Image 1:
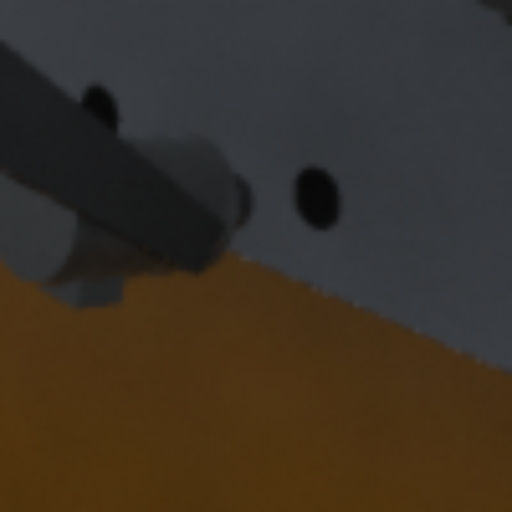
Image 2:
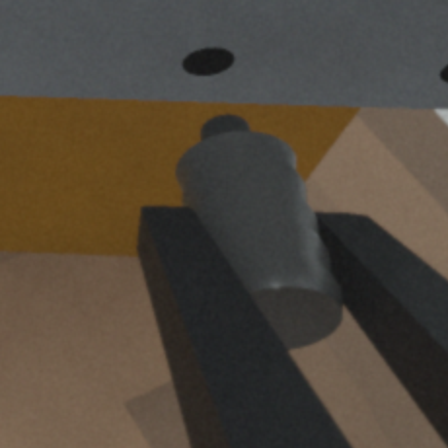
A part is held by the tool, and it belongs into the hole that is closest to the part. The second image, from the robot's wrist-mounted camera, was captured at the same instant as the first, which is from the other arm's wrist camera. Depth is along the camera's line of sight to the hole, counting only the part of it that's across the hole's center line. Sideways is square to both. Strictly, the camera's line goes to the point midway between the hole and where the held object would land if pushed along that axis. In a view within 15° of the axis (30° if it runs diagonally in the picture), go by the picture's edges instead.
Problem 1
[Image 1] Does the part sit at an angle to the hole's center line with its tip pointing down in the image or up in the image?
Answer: down

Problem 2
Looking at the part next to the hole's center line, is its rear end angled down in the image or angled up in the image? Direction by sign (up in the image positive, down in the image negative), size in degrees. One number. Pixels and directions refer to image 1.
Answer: +10

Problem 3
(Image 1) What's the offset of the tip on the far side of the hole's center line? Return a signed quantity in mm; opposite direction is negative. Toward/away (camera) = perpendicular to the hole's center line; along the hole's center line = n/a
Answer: 0

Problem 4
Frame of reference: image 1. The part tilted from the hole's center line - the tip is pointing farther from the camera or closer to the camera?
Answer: farther

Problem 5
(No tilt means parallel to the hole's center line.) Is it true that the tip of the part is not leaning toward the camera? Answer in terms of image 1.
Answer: Yes
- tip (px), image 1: (233,201)
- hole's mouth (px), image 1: (317,198)
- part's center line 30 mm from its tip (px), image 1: (32,212)
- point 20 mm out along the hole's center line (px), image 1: (198,236)
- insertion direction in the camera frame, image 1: [0.60, -0.33, 0.73]
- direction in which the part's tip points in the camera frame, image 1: [0.60, -0.15, 0.79]
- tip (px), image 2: (224,129)
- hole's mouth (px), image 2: (208,62)
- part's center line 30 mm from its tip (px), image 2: (276,319)
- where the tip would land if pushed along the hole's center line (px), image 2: (206,52)
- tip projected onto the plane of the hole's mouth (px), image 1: (313,176)

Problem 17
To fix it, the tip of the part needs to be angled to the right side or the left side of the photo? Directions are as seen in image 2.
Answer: It needs to be angled to the right side.

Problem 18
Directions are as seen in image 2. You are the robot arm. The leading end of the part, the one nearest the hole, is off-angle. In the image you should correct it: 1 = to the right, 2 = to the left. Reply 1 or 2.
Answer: 1
